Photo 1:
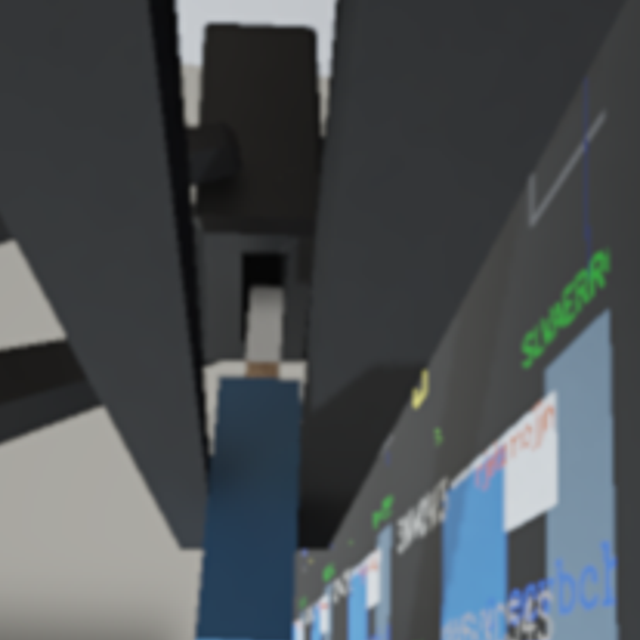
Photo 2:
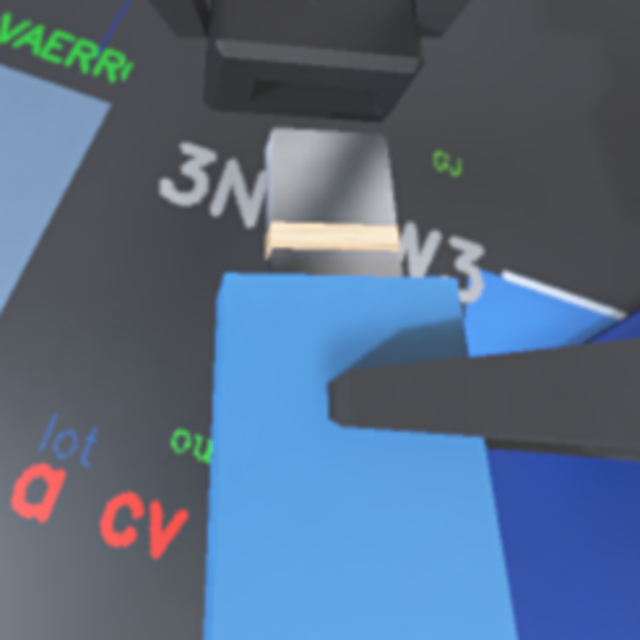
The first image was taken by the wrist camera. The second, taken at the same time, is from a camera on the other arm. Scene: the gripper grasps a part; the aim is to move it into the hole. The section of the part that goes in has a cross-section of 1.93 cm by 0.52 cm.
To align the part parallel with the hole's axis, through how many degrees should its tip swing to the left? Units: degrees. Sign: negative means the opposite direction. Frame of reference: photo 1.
+2.9
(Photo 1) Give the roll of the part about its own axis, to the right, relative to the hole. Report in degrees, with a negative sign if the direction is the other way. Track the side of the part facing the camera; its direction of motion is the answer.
-1.1
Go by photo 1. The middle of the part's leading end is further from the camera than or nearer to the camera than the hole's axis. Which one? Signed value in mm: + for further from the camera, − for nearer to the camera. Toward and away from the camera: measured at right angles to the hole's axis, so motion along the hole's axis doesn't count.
-2
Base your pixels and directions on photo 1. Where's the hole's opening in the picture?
[263, 300]
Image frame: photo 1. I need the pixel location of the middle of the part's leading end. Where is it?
[266, 326]
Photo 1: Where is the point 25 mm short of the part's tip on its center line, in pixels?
[259, 446]
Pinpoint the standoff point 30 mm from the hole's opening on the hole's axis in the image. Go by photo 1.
[263, 439]
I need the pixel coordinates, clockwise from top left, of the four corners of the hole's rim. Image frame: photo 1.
[241, 251], [288, 253], [281, 342], [240, 341]
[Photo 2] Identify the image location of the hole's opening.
[314, 96]
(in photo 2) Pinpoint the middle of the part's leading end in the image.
[326, 138]
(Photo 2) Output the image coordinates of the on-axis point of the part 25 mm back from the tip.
[335, 290]
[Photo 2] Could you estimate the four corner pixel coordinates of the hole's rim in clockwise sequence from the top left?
[255, 79], [382, 90], [369, 111], [248, 101]
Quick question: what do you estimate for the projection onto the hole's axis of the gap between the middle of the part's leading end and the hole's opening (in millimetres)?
8
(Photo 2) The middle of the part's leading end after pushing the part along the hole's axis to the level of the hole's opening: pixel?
[324, 98]
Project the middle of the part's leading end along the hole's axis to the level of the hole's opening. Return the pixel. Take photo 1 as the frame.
[266, 292]
